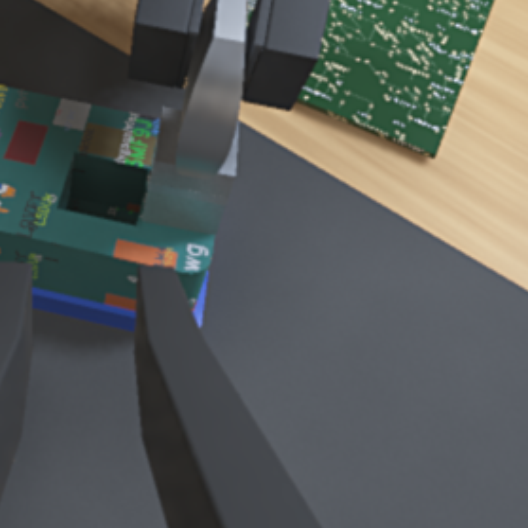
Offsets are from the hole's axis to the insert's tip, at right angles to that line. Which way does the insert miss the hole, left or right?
right
